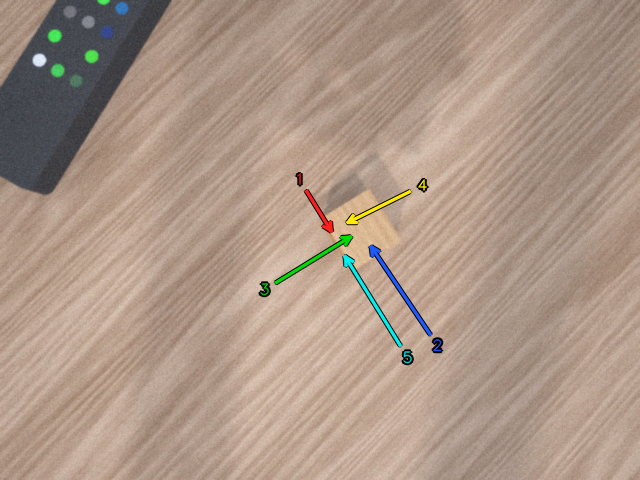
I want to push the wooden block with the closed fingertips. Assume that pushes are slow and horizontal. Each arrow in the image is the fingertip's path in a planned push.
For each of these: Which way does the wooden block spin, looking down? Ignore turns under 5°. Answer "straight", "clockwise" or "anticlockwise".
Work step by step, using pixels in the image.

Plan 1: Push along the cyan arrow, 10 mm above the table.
Center of mass: [359, 231]
Path: [400, 345] to [345, 256]
Looking along the push, its line passes 13 mm left of the center of mass.
Pushing on the left turns it clockwise.
Answer: clockwise
